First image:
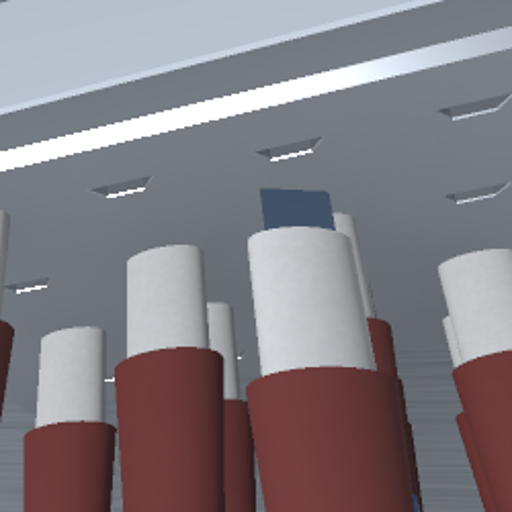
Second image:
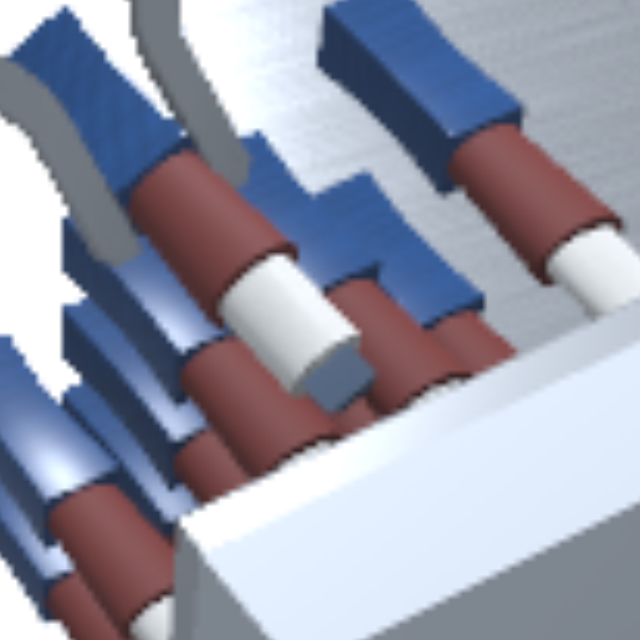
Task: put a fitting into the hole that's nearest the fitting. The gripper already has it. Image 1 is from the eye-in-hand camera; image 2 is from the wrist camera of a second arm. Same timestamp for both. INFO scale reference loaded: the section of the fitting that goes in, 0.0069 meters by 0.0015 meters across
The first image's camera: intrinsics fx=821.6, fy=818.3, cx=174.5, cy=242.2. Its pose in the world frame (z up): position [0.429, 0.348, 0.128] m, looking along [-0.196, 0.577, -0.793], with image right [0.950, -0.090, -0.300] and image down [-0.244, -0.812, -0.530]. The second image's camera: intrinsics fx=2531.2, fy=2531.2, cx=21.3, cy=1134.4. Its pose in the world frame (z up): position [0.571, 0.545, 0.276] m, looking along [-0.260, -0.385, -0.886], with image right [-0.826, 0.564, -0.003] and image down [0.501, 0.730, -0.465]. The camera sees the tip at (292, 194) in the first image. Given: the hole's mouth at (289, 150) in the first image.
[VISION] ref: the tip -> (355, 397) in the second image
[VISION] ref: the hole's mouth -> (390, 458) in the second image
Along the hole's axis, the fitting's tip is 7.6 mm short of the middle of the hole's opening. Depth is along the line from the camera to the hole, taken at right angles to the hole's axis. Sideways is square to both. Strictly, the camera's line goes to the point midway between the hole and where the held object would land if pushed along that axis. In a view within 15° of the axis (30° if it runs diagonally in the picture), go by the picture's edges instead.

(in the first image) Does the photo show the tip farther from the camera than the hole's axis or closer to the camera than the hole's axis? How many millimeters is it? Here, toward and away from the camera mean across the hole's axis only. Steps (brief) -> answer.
The first image: tip at (292, 194), hole at (289, 150)
The second image: tip at (355, 397), hole at (390, 458)
Let g be the gap along the axis, d the offset away from the first image's camera, and s the offset to the right in the first image
s ≈ -0.4 mm
In the first image it looks 4.2 mm out along the axis: 0.77 g + 0.64 d = 4.2
In the second image it looks 7.6 mm out along the axis: 0.86 g - 0.45 d + 0.23 s = 7.6
Solving: g = 7.6 mm, d = -2.6 mm
Final answer: Closer, 2.6 mm
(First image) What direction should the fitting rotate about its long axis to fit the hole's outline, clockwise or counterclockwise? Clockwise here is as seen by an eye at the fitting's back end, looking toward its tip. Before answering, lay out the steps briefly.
Across its tip, its midline runs from (260, 192) to (324, 195)
Matched to the hole, that would run from (260, 201) to (325, 187)
So it's rolled about 25° clockwise
Final answer: Counterclockwise
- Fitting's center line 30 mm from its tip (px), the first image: (339, 503)
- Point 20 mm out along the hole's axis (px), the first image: (315, 316)
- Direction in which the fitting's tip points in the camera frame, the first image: [-0.04, -0.83, 0.56]
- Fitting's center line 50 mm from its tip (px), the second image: (116, 134)
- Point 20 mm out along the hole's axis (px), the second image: (289, 345)
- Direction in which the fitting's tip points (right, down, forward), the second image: [0.52, 0.75, -0.41]
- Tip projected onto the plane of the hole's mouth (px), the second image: (394, 442)
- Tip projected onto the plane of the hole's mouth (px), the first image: (283, 135)
